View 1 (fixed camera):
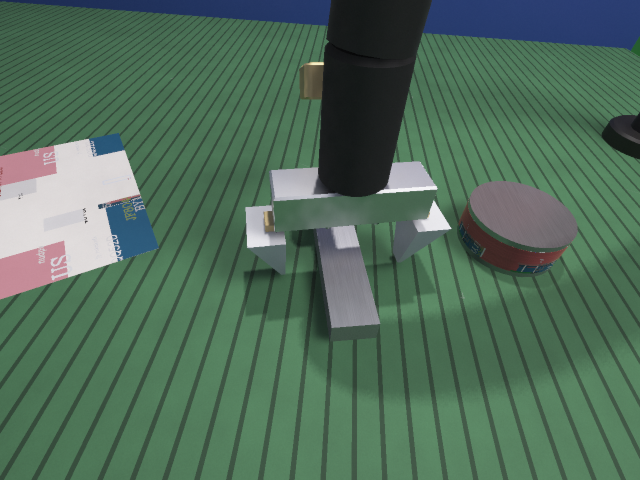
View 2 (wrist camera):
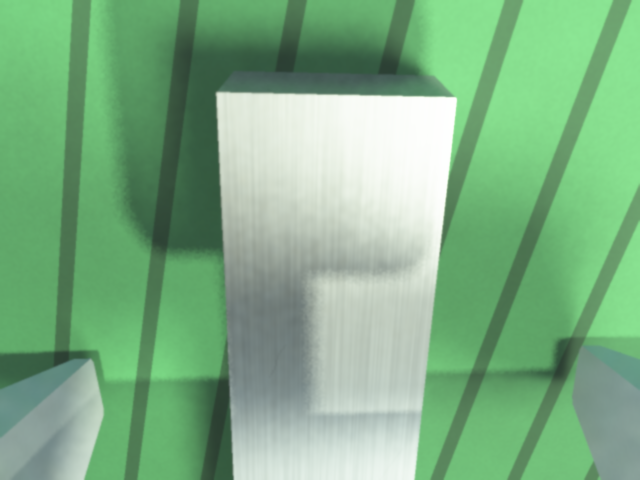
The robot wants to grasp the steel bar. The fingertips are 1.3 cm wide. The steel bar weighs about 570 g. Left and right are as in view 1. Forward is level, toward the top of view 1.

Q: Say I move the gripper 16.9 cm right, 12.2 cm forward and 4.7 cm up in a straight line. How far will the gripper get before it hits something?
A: About 3.3 cm
